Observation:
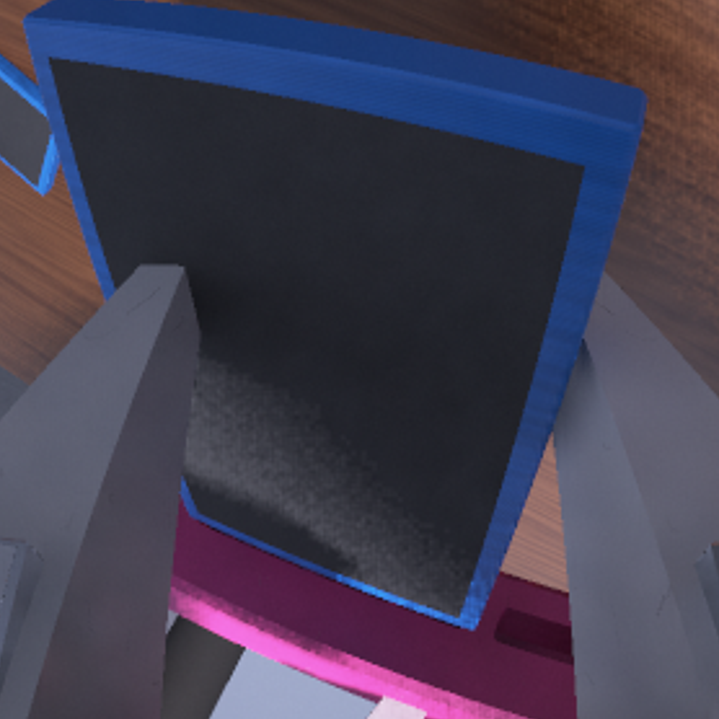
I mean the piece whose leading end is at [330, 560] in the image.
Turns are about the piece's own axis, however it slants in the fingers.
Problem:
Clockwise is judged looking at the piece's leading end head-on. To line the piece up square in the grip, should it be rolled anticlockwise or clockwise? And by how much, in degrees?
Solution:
Clockwise, 23 deg
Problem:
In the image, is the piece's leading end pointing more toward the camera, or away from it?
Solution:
Away
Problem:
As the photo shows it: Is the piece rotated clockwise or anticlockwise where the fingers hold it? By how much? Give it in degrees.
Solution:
Clockwise, 23 deg
